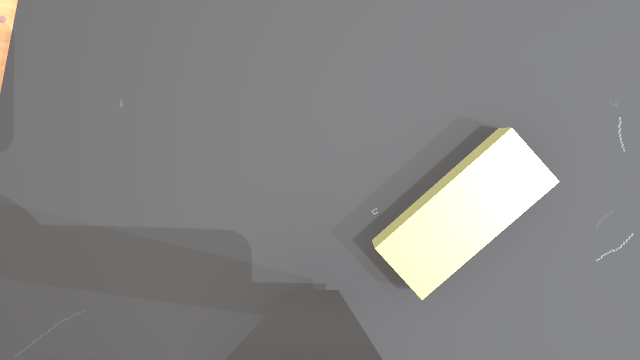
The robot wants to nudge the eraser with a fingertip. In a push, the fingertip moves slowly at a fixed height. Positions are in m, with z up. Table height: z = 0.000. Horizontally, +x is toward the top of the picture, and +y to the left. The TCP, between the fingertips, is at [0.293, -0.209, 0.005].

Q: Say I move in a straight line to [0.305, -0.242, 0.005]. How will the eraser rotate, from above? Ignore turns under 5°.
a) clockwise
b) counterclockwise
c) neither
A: b
